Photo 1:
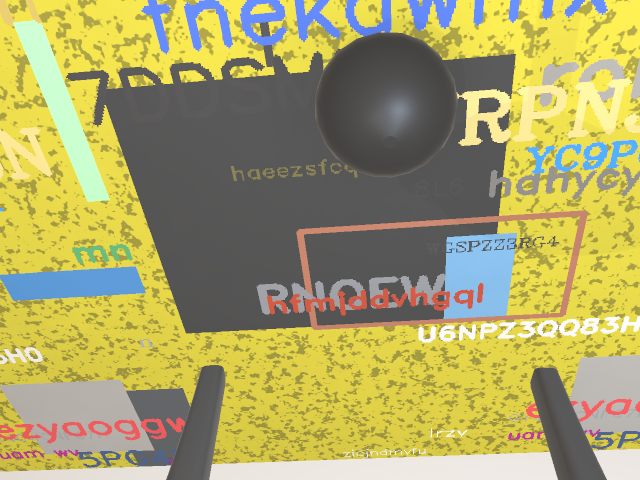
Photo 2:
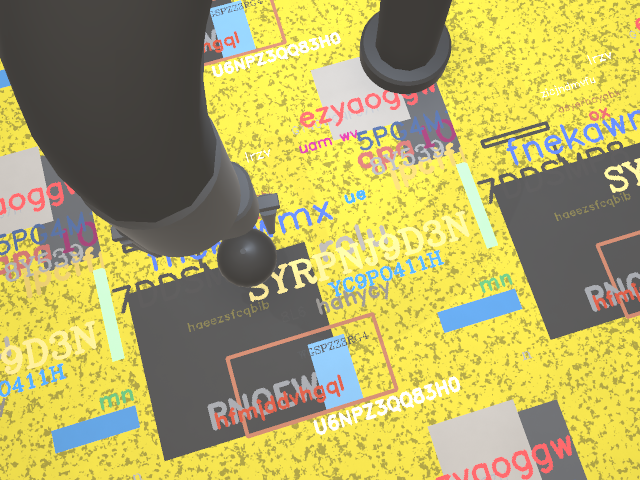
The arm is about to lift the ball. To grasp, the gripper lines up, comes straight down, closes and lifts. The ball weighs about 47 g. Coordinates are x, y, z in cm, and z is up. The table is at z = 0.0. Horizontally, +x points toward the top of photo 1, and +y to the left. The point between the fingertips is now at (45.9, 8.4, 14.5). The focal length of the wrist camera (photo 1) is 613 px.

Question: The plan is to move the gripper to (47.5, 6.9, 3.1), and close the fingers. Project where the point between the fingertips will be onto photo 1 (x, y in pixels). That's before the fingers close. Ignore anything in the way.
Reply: (404, 99)

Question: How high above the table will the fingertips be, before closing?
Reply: 3.1 cm

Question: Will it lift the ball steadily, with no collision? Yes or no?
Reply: Yes

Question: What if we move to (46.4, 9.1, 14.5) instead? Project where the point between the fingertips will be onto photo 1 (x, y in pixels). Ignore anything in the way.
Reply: (347, 361)

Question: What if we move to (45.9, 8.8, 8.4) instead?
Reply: (355, 218)

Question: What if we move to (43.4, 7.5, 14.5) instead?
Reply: (406, 437)

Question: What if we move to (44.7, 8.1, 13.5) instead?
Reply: (382, 374)
